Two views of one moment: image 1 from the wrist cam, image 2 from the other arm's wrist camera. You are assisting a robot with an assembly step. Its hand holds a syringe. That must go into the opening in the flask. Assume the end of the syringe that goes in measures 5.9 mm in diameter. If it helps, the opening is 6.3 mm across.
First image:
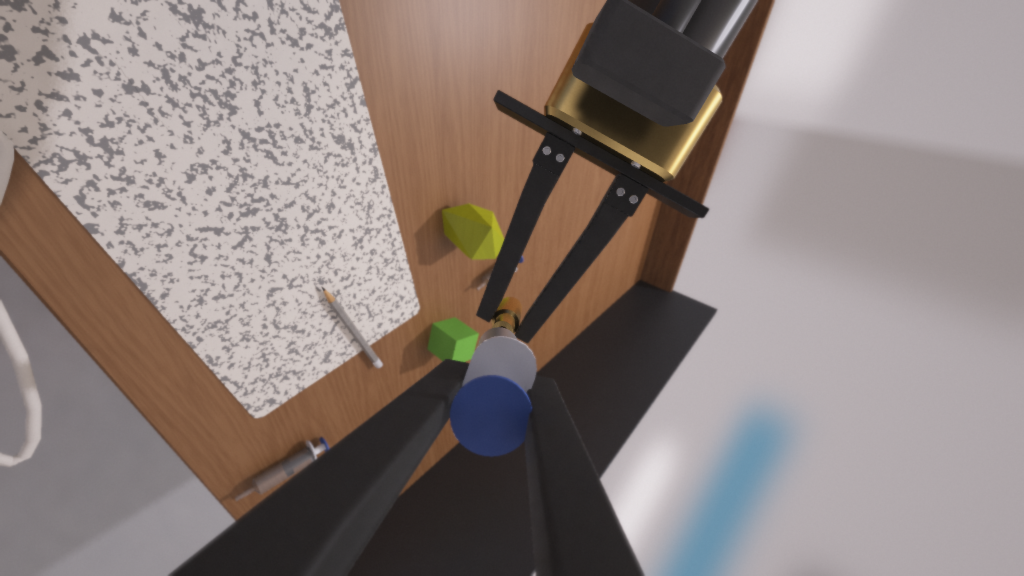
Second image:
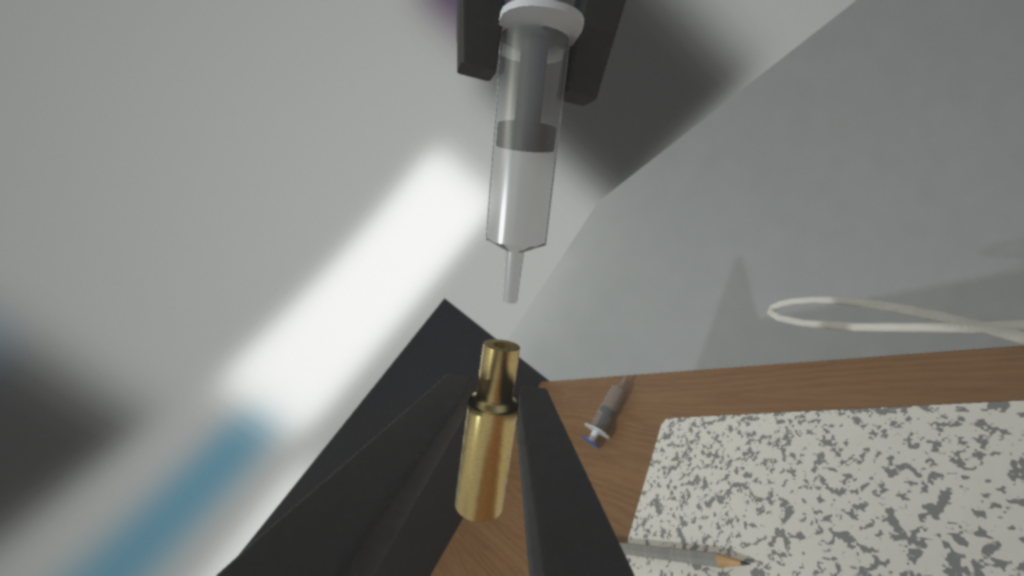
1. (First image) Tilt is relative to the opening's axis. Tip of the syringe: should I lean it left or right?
Right.

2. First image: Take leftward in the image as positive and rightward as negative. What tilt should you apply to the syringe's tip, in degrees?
-3°

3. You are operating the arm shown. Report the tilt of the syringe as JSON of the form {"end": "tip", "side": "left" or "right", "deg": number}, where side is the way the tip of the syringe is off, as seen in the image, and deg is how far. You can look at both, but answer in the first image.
{"end": "tip", "side": "left", "deg": 3}

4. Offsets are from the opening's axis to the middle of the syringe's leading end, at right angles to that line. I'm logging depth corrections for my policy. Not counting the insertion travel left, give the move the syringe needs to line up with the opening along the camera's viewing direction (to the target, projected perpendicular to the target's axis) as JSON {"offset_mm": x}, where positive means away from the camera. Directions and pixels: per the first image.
{"offset_mm": 1.4}

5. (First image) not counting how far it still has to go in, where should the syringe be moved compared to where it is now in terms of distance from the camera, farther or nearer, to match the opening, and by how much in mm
farther, 1.4 mm

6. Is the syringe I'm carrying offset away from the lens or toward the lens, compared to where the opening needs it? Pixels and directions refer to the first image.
It's offset toward the lens.

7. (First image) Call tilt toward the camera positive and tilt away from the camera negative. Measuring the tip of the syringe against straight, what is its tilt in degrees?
-5°
